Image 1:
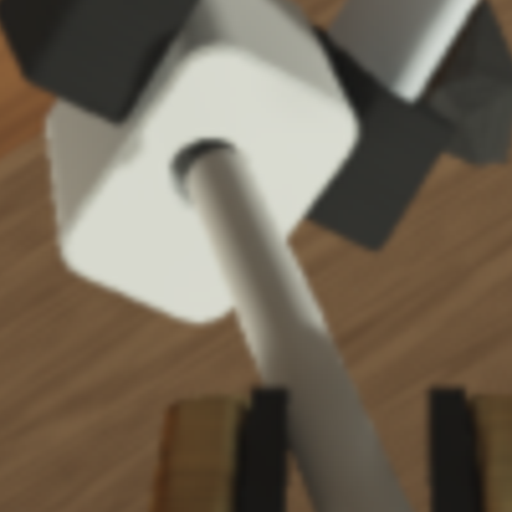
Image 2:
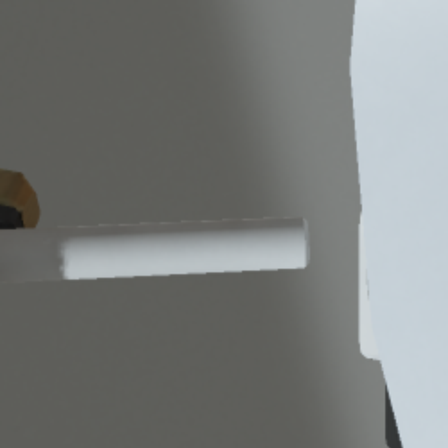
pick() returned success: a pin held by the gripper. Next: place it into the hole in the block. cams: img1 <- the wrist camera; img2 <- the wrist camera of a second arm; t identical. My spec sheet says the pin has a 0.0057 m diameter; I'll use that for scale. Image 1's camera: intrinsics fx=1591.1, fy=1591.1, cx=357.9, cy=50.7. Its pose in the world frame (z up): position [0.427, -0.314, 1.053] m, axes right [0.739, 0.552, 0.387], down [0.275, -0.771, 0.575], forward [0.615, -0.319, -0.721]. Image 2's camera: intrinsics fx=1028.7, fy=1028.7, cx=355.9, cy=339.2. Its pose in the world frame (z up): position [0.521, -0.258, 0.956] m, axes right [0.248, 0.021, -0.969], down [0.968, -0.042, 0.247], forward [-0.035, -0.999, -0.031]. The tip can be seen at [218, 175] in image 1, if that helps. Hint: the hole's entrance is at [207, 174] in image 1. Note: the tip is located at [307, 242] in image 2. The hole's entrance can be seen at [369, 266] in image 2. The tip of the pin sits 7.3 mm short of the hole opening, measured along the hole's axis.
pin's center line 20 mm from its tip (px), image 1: [276, 309]
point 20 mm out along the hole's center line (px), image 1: [244, 300]
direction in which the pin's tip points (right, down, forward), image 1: [-0.29, -0.44, 0.85]
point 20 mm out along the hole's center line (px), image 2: [195, 265]
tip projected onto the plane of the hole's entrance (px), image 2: [372, 242]
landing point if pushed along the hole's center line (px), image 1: [206, 134]
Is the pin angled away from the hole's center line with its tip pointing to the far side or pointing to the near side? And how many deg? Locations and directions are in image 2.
2 deg to the far side
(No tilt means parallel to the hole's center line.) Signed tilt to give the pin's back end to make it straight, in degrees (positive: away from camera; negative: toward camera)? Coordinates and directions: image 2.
+2°
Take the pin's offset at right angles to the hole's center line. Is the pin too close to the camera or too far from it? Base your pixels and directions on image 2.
Too close
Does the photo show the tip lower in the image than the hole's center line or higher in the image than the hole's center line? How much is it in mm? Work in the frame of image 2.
2.7 mm higher
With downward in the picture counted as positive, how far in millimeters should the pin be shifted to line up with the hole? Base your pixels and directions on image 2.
+2.7 mm
